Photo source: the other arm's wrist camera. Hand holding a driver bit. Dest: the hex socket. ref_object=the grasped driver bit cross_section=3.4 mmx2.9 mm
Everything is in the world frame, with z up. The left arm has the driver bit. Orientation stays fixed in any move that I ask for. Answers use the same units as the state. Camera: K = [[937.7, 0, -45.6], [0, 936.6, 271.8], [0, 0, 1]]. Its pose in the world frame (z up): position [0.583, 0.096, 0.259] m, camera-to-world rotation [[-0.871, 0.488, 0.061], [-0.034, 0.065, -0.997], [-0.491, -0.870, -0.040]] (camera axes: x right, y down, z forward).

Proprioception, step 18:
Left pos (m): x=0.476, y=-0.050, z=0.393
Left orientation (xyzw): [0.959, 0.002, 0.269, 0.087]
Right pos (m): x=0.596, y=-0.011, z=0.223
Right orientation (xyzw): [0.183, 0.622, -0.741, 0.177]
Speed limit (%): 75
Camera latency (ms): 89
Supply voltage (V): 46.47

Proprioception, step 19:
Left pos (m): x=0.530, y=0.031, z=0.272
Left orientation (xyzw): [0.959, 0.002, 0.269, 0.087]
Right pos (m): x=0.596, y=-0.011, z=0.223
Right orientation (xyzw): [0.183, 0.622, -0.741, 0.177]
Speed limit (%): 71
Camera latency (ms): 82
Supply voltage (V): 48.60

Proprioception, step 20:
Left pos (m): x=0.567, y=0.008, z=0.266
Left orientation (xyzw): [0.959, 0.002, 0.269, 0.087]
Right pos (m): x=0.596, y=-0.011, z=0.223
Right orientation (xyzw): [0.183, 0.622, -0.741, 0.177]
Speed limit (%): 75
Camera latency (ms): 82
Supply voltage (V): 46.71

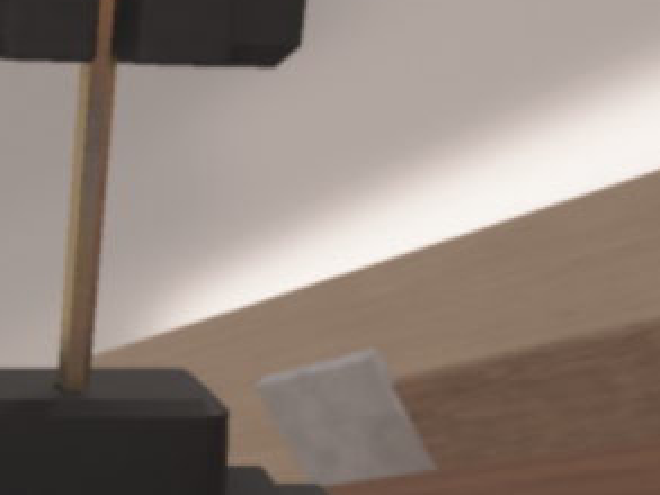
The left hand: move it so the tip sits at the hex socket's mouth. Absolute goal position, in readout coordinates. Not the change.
x=0.567, y=0.006, z=0.266
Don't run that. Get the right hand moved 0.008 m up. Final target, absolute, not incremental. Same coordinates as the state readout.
x=0.596, y=-0.011, z=0.231
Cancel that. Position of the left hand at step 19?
x=0.530, y=0.031, z=0.272
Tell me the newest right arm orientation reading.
[0.183, 0.622, -0.741, 0.177]
